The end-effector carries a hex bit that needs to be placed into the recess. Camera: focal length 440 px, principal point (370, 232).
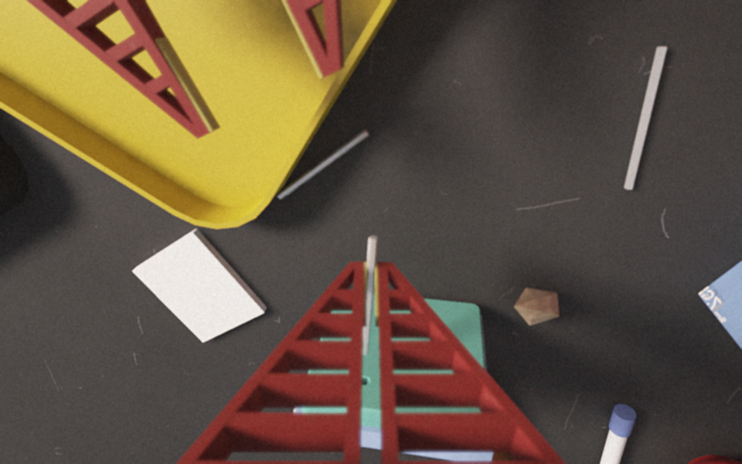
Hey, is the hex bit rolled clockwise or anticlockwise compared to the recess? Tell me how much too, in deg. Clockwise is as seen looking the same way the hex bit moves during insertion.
Can't tell exactly from this view: somewhere between 10° clockwise and 25° anticlockwise. A closer look or another angle would help.
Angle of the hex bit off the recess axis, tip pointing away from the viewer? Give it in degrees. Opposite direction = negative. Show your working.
If it were straight, the hex bit would be seen about 45° from end-on
It's seen about 45° from end-on
Its back end leans 45 - 45 = 0°
Answer: 0
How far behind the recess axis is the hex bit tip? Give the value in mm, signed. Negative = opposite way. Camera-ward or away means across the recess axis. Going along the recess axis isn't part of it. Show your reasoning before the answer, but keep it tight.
Tip at (364, 352), recess at (364, 380)
Gap along the axis ≈ 8.8 mm
Pushed straight in, it lands at (364, 369)
Its miss has a component of 11.4 px away from the viewer
Scale that way ≈ 2.02 px/mm
Offset = 11.4 / 2.02 = 5.6 mm
Answer: 5.6
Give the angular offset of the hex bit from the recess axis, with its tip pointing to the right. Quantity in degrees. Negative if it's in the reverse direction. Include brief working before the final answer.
Tip at (364, 352)
50 mm back along its center line: (373, 239)
If it were straight, that would be at (364, 238)
The difference has a component of 8.9 px to the right
At about 3.1 px/mm, that's 8.9 / 3.1 = 2.9 mm
Its back end leans asin(2.9 / 50) = 3° that way, so its tip points to the left
Answer: -3
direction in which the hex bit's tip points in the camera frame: [-0.06, 0.86, 0.50]
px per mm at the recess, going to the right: 2.6
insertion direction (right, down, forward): [-0.01, 0.87, 0.49]
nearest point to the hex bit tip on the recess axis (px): (364, 363)
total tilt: 3°
